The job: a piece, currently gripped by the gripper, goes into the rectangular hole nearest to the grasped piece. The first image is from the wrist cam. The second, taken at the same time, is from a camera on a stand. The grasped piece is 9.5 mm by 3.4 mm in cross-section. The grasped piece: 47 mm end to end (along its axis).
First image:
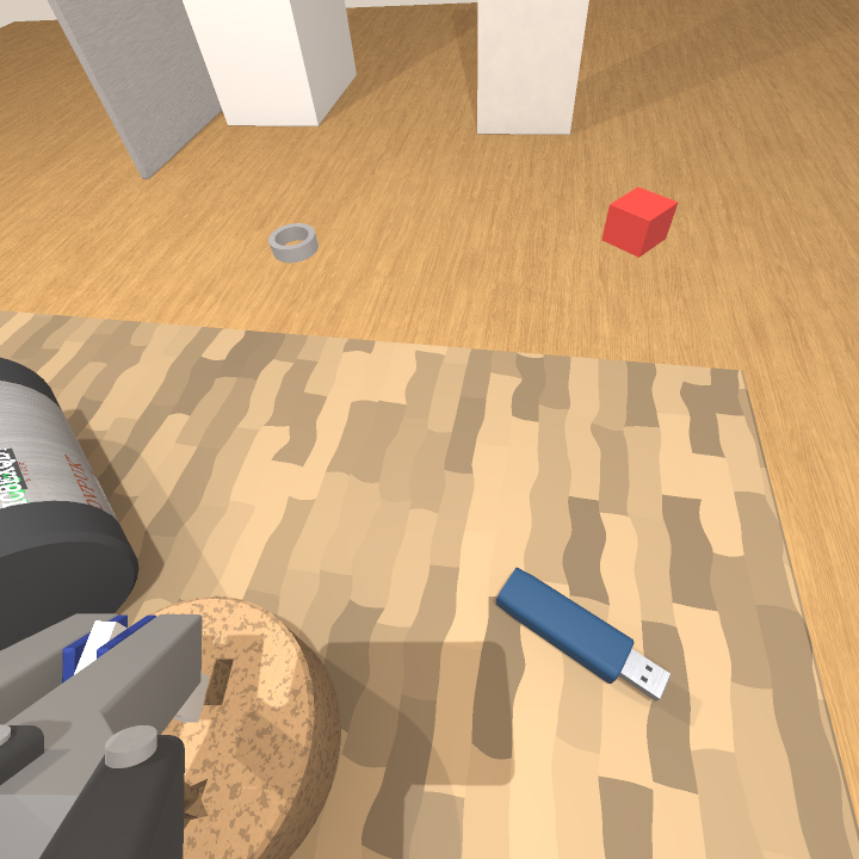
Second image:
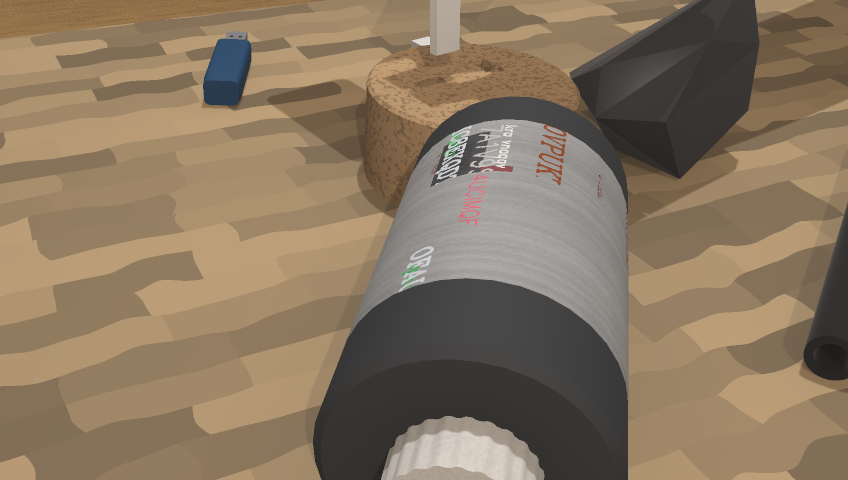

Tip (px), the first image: [197, 699]
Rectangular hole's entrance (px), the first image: [218, 681]
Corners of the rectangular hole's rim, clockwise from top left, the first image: [216, 658], [233, 659], [221, 705], [203, 704]
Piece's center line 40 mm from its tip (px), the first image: [115, 661]
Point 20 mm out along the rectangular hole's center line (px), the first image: [182, 664]
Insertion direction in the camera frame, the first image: [0.07, 0.60, 0.79]
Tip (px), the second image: [444, 51]
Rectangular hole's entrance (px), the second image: [429, 81]
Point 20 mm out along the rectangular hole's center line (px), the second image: [433, 21]
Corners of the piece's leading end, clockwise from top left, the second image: [429, 53], [452, 47], [459, 49], [436, 55]
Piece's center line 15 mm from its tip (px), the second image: [445, 4]
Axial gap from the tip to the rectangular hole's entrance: 9.0 mm
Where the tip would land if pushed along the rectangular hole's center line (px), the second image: [442, 77]
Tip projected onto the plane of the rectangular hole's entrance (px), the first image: [213, 705]

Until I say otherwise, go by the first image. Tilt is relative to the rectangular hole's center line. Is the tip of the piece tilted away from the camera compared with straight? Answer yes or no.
yes

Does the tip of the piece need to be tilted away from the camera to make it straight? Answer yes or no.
no

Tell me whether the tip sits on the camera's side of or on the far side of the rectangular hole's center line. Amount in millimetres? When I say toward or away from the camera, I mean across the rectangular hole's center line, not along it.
Camera's side, 1.8 mm

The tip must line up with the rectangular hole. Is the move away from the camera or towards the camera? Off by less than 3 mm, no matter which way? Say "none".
none

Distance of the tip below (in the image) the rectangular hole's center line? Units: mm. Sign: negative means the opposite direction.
5.2

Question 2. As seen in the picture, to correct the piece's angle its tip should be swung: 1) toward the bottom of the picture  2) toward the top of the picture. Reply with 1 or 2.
2

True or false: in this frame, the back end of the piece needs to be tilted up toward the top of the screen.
False
